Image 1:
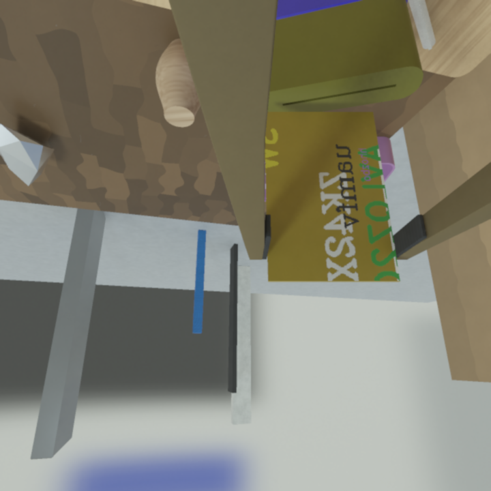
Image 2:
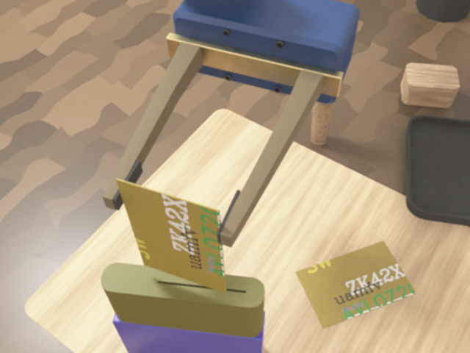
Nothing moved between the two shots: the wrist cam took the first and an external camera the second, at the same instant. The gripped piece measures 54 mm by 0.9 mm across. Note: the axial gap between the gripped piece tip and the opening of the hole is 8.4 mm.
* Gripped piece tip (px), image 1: (318, 112)
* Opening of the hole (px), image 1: (337, 95)
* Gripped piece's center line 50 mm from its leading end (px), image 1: (326, 202)
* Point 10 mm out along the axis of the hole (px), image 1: (339, 111)
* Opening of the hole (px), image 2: (201, 286)
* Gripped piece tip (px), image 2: (184, 278)
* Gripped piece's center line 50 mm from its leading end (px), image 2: (175, 234)
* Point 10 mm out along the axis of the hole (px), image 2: (200, 279)
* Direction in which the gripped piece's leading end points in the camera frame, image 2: [0.02, 0.61, 0.79]
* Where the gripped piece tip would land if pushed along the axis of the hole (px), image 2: (185, 284)
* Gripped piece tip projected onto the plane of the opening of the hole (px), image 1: (317, 98)
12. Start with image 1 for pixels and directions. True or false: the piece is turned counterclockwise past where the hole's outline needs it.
False
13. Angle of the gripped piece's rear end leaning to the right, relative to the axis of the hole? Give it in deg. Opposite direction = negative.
0
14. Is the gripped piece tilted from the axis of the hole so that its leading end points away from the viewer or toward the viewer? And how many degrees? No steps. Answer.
0°
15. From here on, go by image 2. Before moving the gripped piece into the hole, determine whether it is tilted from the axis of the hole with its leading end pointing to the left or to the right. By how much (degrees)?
0°
